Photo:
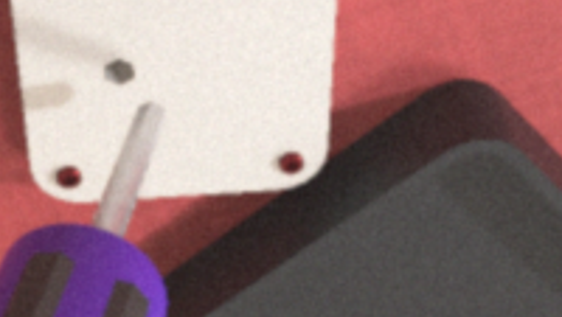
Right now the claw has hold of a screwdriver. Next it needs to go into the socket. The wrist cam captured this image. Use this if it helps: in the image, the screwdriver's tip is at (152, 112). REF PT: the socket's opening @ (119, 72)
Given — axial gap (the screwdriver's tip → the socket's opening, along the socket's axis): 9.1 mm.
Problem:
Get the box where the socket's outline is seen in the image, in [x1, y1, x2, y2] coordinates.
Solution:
[103, 59, 134, 85]

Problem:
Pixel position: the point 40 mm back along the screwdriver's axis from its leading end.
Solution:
(84, 287)

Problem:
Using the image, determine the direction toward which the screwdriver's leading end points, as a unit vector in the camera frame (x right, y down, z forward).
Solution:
[0.14, -0.59, 0.80]

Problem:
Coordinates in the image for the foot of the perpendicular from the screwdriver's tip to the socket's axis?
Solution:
(122, 111)

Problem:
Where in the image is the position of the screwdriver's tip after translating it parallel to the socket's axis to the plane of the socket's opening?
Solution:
(148, 73)

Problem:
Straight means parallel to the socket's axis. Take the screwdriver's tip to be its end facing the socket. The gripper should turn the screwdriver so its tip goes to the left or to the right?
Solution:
So the tip goes to the left.

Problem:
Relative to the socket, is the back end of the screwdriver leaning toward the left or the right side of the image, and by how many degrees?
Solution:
Toward the left side, 14.8 degrees

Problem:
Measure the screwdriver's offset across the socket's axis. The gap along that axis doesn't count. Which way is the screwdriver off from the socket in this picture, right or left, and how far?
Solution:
Right, 4.1 mm

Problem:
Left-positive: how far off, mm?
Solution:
-4.1 mm

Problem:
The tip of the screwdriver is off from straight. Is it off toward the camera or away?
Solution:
away

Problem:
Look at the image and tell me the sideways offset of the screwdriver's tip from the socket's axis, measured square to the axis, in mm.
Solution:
4.2 mm
